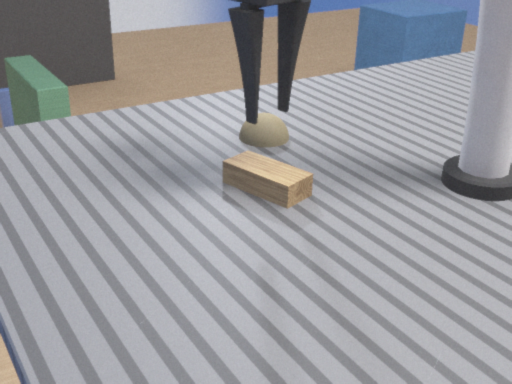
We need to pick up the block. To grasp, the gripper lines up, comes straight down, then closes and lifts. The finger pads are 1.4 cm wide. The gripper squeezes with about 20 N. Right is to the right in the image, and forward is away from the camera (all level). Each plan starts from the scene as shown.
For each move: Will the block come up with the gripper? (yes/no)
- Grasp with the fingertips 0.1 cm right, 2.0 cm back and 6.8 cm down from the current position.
yes
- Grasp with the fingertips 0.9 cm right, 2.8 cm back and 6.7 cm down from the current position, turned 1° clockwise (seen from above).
yes
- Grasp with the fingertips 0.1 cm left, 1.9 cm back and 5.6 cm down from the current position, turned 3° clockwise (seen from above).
yes
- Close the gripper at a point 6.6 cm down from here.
no
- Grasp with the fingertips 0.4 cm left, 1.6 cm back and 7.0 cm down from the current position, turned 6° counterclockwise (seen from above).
yes
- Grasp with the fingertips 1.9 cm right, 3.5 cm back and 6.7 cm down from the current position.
yes
